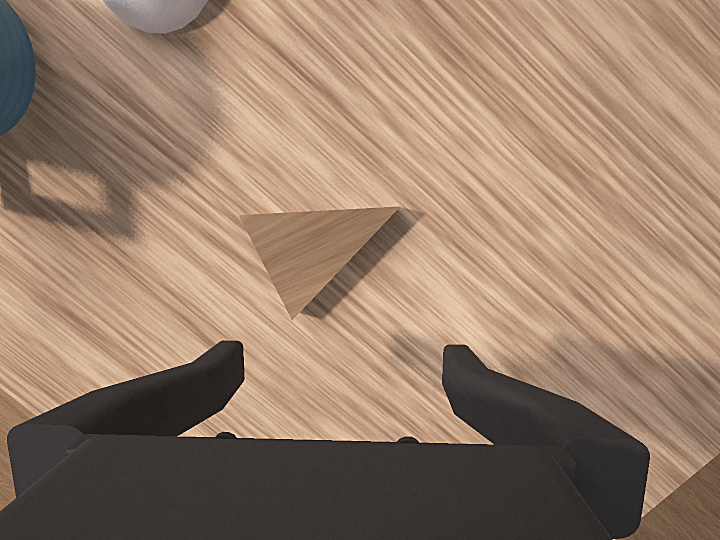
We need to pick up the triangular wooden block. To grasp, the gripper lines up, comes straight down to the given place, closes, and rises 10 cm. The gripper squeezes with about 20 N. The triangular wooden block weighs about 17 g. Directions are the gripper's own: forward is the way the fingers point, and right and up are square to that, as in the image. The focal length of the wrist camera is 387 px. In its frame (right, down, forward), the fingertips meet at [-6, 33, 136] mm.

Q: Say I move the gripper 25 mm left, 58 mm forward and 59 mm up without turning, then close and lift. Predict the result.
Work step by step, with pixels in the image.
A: Open fingertips: [227, 196] and [373, 196]
Their height above the table: 8 mm
Way in: a finger hits the triangular wooden block at [373, 209].
Answer: A finger hits the triangular wooden block on the way in.

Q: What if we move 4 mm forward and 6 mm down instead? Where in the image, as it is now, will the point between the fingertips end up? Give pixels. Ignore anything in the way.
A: [343, 376]
